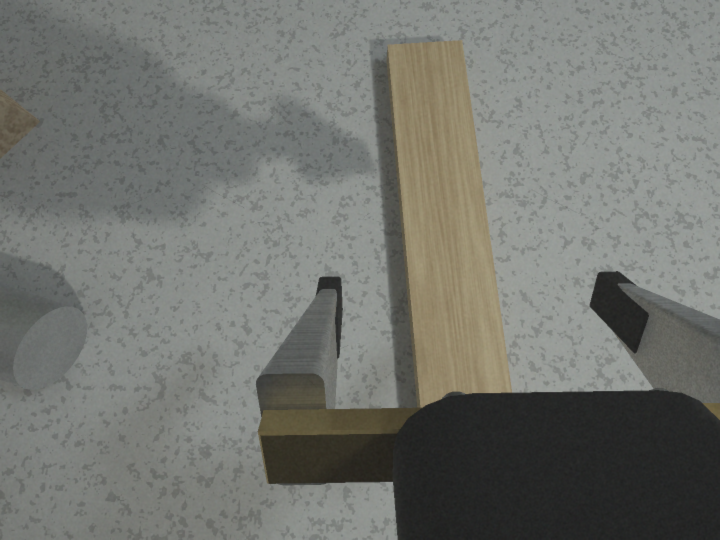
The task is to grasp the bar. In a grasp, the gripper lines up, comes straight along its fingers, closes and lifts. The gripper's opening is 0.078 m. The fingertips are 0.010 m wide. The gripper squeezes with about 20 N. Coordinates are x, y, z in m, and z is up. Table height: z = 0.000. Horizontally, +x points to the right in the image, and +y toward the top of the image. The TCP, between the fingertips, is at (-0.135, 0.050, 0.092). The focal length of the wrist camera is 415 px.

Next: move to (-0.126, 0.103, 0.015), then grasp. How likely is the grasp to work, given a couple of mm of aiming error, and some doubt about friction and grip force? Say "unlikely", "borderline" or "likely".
borderline
